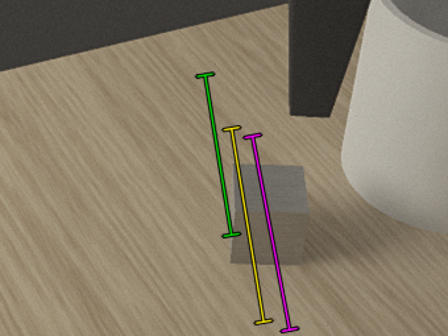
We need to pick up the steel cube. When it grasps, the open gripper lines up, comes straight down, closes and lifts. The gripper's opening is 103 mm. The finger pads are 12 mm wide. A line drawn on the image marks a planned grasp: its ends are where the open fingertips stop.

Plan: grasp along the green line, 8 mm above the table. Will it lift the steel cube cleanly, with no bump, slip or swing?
No
